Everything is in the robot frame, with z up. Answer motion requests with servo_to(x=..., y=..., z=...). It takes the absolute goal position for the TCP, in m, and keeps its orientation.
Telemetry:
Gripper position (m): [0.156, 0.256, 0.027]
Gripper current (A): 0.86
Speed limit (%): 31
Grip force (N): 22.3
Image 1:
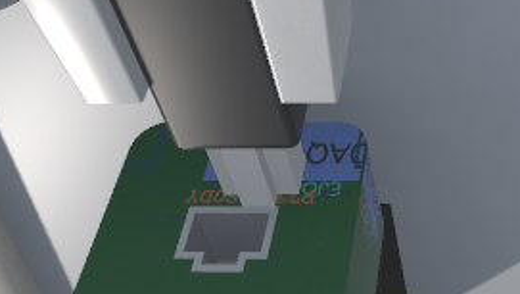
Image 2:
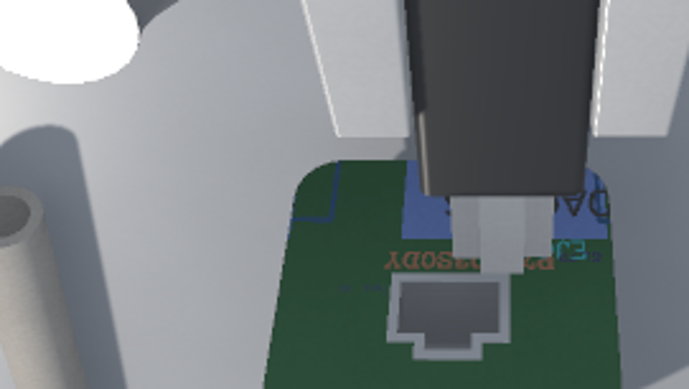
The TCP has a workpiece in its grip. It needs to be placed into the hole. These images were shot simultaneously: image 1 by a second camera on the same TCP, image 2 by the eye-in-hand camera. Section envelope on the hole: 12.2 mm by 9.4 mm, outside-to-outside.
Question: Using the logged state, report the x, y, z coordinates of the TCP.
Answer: [0.156, 0.256, 0.027]
